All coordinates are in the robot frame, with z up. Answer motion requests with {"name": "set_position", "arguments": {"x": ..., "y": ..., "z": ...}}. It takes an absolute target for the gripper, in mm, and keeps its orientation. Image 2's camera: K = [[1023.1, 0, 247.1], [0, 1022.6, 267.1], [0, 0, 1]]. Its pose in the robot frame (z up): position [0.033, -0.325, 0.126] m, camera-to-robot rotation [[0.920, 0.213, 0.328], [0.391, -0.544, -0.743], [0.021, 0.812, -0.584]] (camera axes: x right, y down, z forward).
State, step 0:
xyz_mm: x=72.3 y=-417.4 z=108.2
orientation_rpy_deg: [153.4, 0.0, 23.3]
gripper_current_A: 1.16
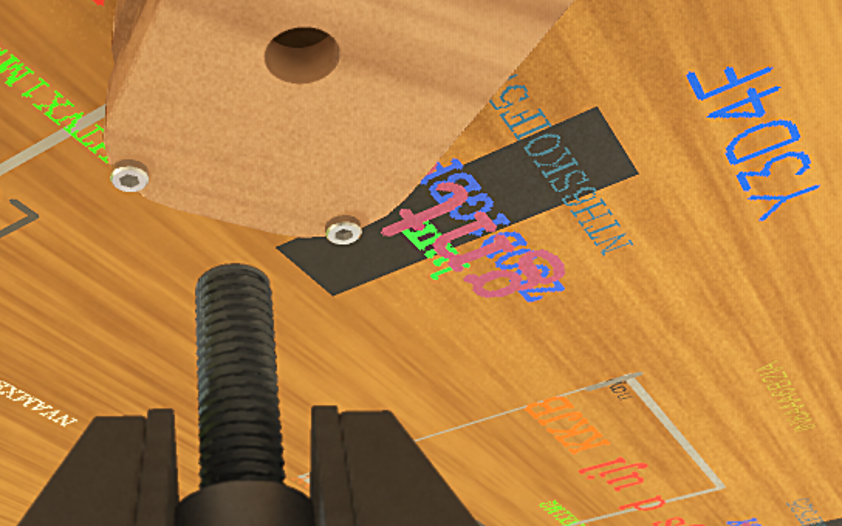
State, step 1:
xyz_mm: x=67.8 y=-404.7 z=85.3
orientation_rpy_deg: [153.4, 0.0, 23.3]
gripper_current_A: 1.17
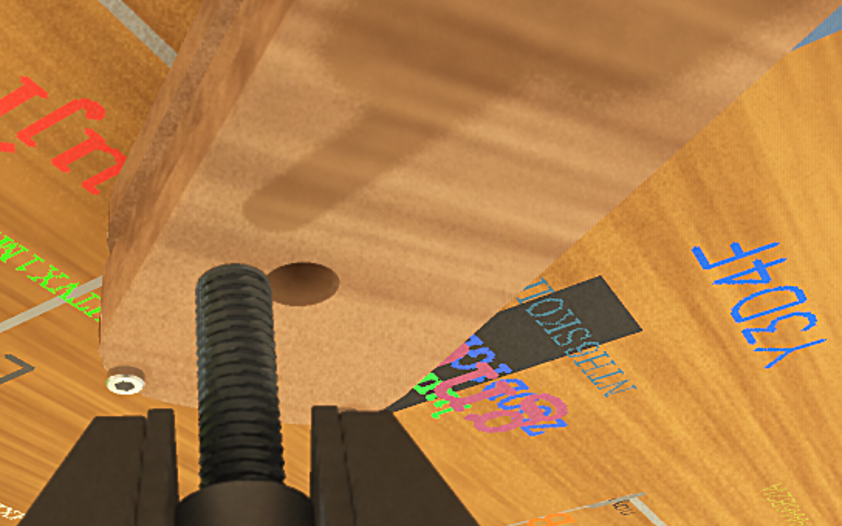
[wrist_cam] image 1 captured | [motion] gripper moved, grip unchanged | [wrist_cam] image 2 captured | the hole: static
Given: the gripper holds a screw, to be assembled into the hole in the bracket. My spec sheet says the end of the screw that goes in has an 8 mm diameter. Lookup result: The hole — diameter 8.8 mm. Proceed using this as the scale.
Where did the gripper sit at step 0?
x=72.3 y=-417.4 z=108.2
